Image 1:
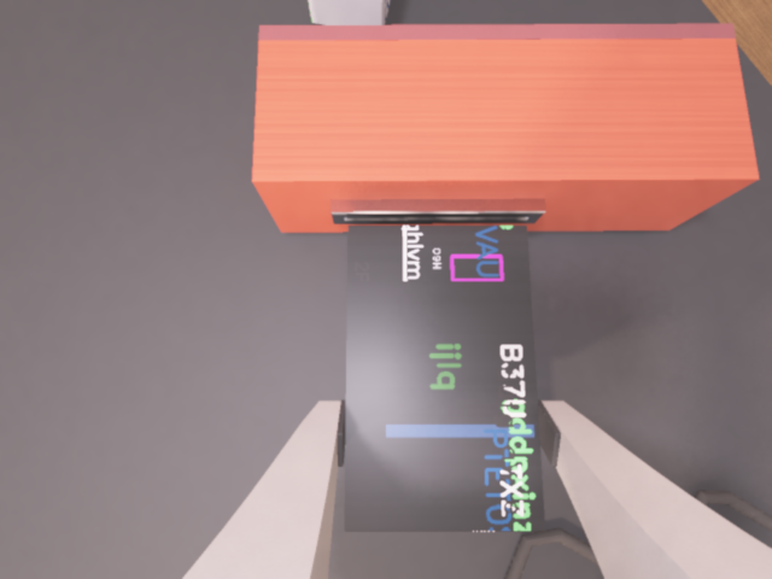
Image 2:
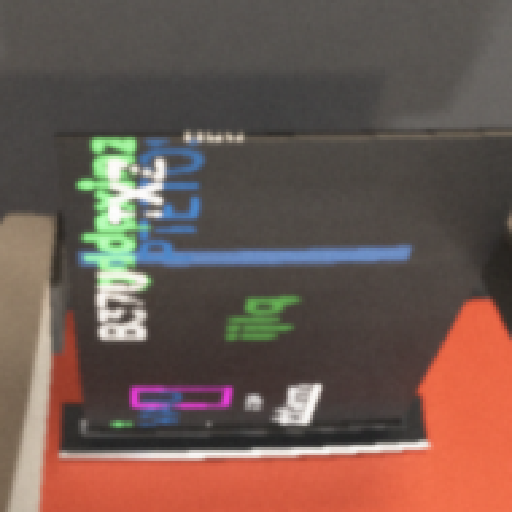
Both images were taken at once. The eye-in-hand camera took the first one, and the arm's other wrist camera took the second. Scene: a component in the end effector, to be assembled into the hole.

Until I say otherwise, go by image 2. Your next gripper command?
It's lined up and straight, so slide it straight in.
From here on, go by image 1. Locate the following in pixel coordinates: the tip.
[437, 225]
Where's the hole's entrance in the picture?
[436, 218]
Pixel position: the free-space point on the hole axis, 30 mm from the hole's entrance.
[439, 316]
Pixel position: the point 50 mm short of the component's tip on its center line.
[441, 394]
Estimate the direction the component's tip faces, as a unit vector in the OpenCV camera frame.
[0.00, -0.98, 0.19]
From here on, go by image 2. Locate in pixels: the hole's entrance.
[245, 426]
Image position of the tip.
[245, 422]
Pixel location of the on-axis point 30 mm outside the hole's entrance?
[261, 359]
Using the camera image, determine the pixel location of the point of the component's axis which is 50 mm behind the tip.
[277, 289]
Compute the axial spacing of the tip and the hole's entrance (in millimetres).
2.2 mm
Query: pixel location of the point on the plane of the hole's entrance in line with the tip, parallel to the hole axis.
[244, 426]
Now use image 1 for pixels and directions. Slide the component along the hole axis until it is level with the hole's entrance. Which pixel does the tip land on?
[437, 218]
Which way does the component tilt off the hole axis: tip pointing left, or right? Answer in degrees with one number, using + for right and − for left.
0
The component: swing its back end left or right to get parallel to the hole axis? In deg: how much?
0 deg
